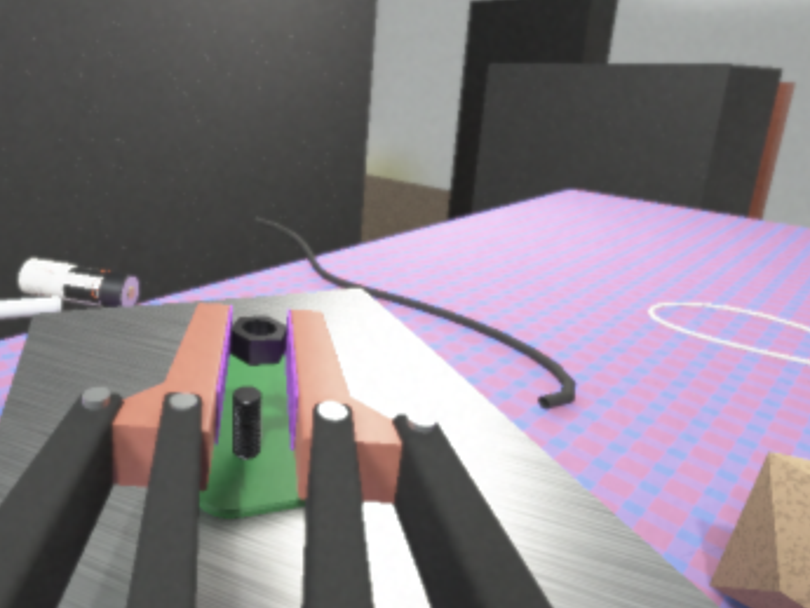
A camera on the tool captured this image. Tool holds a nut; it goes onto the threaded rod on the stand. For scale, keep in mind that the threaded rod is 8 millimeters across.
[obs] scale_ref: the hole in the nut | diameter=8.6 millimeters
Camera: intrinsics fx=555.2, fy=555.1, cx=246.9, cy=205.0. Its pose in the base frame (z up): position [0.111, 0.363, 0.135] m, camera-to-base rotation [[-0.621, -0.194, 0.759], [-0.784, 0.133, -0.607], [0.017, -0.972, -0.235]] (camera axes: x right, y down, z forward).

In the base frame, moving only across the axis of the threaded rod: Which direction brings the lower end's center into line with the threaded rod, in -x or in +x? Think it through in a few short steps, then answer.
Move right ≈ -2.4 mm, along [-0.64, -0.77, 0.00]
Move away from the camera ≈ 5.6 mm, along [0.77, -0.64, 0.00]
x: -2.4 × -0.64 + 5.6 × 0.77 = 5.8 mm
Answer: +x
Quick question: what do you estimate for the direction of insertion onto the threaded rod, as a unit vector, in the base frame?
[0.00, 0.00, -1.00]
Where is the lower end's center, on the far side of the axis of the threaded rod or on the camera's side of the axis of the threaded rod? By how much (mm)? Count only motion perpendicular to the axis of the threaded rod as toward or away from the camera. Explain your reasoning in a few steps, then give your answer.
Lower end at [257, 352], threaded rod at [247, 393]
Gap along the axis ≈ 15.0 mm
Pushed straight on, it lands at [256, 406]
Its miss has a component of 12.5 px towards the camera
Scale that way ≈ 2.21 px/mm
Offset = 12.5 / 2.21 = 5.7 mm
Answer: Camera's side, 5.7 mm
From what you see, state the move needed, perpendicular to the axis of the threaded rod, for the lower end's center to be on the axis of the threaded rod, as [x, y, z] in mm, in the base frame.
[5.9, -1.7, 0.0]
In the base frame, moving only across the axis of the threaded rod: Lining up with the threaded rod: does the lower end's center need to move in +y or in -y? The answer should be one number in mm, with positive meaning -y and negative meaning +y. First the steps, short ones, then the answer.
Move right ≈ -2.4 mm, along [-0.64, -0.77, 0.00]
Move away from the camera ≈ 5.6 mm, along [0.77, -0.64, 0.00]
y: -2.4 × -0.77 + 5.6 × -0.64 = -1.7 mm
Answer: +1.7
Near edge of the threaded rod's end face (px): [247, 401]
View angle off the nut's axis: 62 degrees
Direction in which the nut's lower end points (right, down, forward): [-0.05, 0.97, 0.23]
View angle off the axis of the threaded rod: 58 degrees
